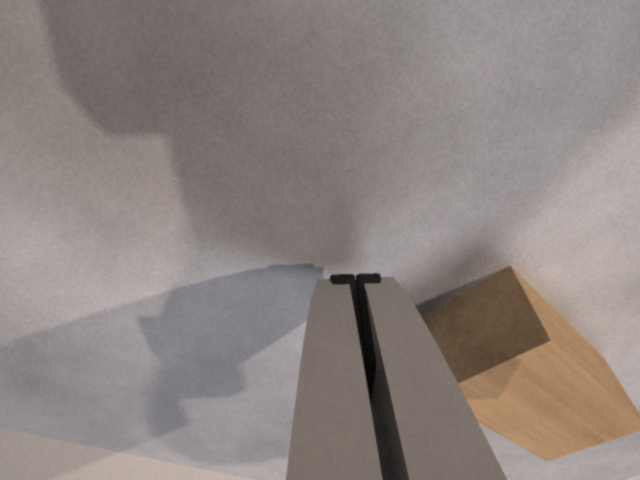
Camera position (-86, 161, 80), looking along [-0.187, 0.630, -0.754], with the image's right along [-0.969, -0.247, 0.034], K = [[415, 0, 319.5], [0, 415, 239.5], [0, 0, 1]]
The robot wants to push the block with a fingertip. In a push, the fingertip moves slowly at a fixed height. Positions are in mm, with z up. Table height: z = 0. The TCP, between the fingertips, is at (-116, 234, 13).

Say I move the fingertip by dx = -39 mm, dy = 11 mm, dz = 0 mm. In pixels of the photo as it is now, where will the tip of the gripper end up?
(473, 344)

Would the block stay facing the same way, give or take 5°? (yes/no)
yes
